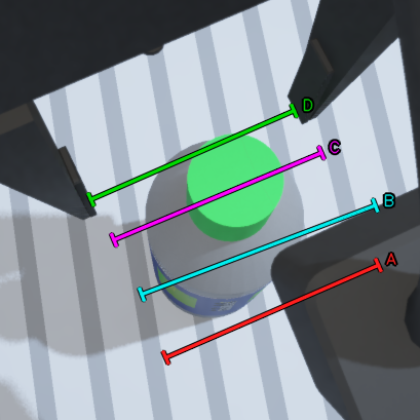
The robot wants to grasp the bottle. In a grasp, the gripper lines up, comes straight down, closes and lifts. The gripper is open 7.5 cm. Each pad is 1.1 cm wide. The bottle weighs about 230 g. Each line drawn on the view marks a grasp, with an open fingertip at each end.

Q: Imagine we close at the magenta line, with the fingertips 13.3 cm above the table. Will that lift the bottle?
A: Yes
